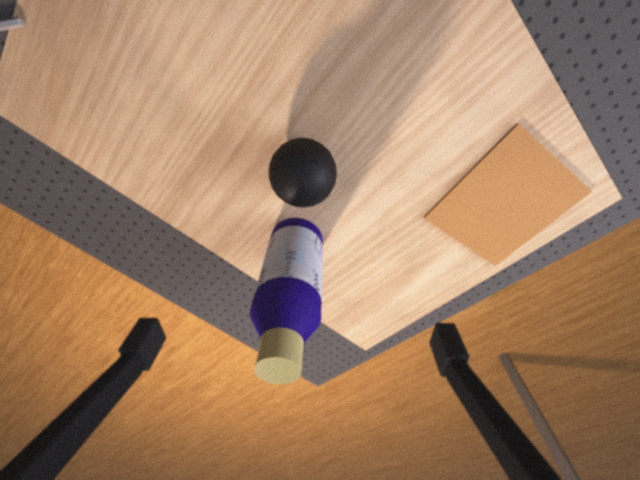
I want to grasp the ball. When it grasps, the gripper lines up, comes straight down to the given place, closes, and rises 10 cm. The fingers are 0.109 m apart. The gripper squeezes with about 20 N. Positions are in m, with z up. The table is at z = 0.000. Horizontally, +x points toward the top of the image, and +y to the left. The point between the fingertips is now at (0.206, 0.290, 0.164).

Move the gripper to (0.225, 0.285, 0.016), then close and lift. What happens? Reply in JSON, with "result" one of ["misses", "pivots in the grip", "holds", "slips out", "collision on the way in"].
{"result": "holds"}

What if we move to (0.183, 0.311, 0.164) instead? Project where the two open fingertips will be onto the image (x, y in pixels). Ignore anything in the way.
(133, 361) and (374, 365)

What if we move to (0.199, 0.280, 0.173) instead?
(183, 358) and (460, 364)
